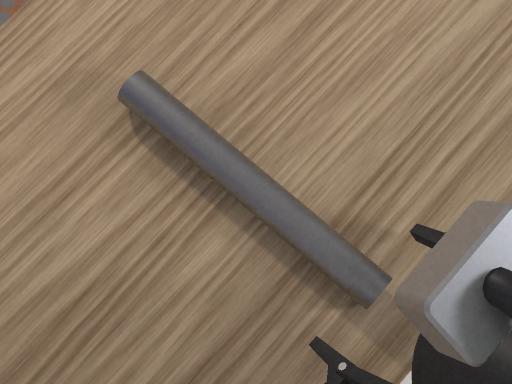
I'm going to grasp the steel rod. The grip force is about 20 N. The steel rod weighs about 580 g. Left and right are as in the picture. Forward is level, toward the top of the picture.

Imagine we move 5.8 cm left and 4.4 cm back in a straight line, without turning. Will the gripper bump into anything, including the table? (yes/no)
yes
